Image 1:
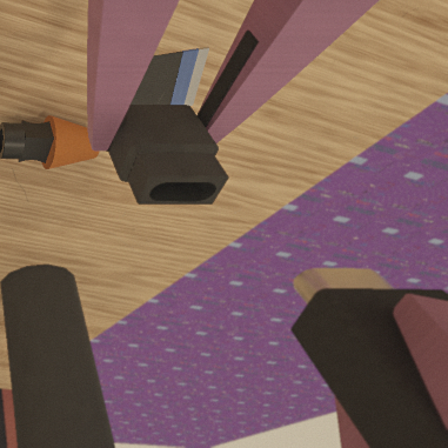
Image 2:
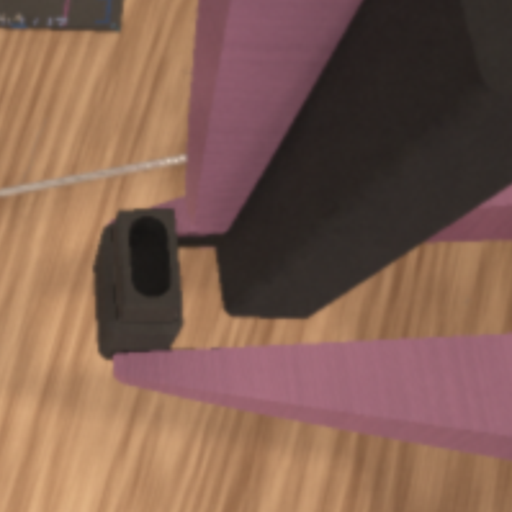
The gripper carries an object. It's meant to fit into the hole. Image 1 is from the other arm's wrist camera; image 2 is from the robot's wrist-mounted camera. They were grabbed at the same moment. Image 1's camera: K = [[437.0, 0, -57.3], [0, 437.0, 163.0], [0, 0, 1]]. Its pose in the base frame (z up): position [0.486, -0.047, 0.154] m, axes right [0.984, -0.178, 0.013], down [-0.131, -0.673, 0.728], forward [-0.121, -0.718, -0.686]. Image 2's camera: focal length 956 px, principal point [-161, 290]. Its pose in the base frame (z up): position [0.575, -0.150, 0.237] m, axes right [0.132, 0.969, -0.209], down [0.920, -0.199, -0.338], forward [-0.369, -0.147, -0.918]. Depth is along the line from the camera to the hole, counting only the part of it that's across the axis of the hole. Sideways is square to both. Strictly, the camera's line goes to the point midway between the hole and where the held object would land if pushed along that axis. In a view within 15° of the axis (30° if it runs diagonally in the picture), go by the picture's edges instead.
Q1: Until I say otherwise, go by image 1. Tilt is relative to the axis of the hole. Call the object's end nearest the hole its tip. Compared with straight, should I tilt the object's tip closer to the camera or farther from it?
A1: Closer to the camera.

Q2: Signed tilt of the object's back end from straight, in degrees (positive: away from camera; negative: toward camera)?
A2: -8°

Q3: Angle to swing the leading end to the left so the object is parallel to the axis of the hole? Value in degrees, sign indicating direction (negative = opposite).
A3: -5

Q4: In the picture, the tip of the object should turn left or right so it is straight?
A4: right

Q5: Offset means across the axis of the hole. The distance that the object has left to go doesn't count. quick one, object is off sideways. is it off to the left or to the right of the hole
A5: to the right

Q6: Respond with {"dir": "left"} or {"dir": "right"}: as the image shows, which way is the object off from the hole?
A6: {"dir": "right"}

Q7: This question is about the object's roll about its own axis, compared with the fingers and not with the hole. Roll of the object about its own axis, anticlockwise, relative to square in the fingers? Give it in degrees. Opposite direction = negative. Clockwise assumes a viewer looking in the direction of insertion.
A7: 0
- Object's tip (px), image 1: [333, 278]
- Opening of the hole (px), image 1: [182, 192]
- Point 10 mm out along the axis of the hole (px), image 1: [203, 230]
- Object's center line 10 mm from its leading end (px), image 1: [385, 334]
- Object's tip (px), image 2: [237, 269]
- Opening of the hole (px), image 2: [149, 256]
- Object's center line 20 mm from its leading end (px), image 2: [314, 192]
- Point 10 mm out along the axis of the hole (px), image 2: [160, 228]
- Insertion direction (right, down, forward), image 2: [0.15, 0.36, 0.92]
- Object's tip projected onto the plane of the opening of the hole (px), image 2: [197, 331]
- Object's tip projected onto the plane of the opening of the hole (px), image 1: [254, 171]
